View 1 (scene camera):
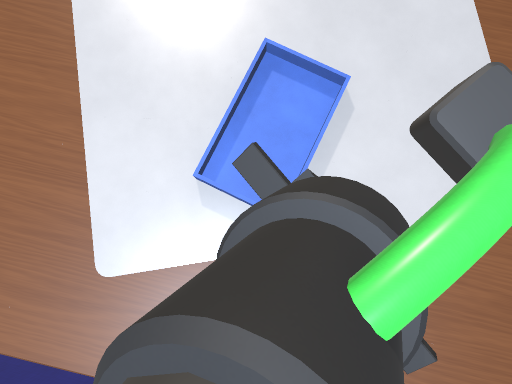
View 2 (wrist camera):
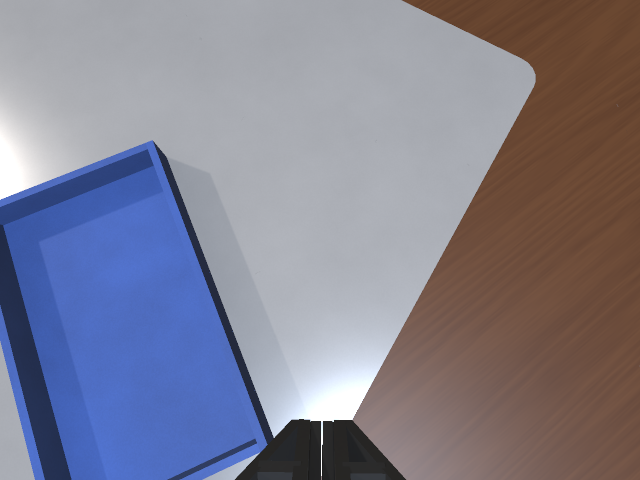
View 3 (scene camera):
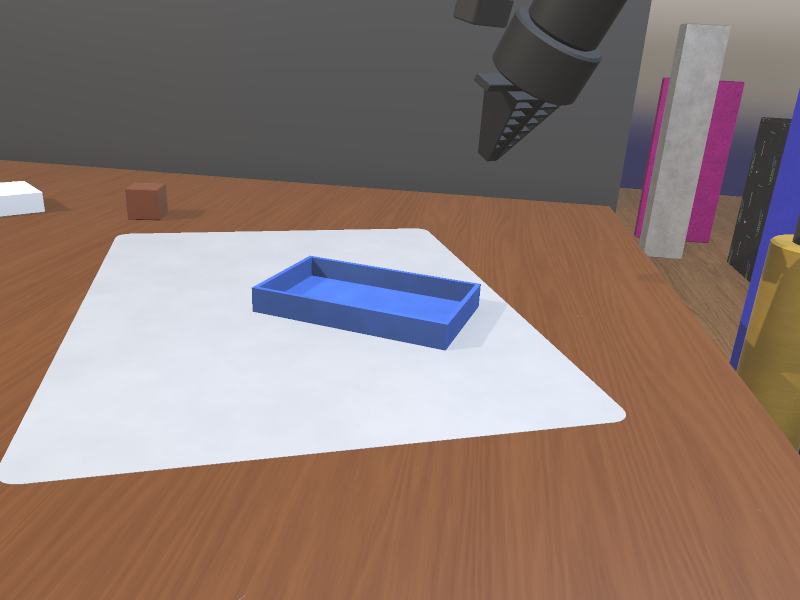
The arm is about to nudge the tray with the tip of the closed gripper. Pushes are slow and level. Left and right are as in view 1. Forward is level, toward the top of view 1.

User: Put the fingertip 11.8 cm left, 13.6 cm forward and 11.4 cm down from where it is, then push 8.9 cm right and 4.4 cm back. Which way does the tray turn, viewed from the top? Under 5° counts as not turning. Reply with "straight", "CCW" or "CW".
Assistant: straight
